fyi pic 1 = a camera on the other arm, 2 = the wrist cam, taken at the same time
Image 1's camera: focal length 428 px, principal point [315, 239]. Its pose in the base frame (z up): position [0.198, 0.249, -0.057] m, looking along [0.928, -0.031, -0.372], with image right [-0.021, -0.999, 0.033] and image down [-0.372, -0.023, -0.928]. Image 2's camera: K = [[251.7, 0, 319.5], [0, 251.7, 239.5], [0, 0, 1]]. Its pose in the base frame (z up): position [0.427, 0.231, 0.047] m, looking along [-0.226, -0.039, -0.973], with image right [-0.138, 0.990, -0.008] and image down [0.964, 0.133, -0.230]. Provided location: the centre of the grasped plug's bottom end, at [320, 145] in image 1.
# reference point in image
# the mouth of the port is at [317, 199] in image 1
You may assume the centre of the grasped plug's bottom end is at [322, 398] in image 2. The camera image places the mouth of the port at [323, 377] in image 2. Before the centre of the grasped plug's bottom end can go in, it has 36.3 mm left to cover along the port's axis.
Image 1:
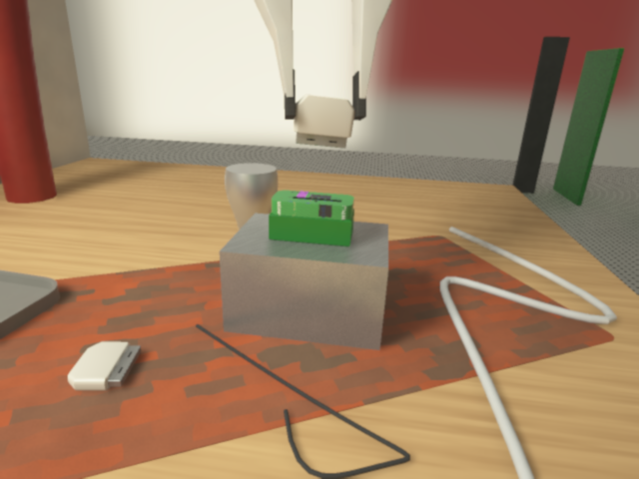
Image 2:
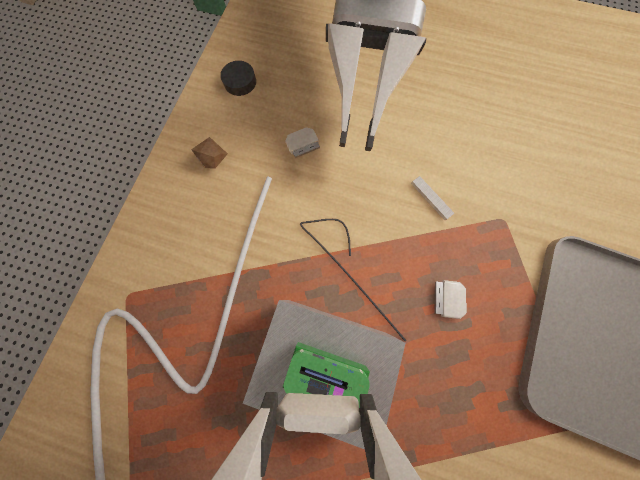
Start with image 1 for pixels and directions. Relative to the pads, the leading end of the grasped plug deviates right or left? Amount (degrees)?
left, 5°
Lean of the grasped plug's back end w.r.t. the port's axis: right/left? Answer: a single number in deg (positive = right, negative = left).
5
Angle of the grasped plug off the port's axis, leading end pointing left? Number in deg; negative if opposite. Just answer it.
5
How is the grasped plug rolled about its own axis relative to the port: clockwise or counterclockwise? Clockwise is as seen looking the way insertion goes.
counterclockwise
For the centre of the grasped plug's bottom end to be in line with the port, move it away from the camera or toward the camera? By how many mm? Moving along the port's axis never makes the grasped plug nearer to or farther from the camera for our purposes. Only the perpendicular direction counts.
toward, 0.3 mm
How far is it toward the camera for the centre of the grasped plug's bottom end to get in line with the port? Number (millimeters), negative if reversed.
0.3
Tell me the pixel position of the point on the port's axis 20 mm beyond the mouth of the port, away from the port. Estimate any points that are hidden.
[318, 170]
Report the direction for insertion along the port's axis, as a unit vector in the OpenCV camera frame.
[-0.03, 0.93, 0.37]
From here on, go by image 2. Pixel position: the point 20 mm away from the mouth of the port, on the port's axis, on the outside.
[323, 388]
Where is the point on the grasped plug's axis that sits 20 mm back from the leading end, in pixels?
[318, 414]
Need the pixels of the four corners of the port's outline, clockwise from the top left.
[301, 365], [348, 382], [346, 390], [299, 373]
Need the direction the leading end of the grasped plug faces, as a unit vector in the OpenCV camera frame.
[0.09, 0.26, 0.96]
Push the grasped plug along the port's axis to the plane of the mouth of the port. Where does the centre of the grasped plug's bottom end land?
[322, 378]
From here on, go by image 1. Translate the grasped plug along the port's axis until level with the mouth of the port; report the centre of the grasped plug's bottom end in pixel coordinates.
[318, 199]
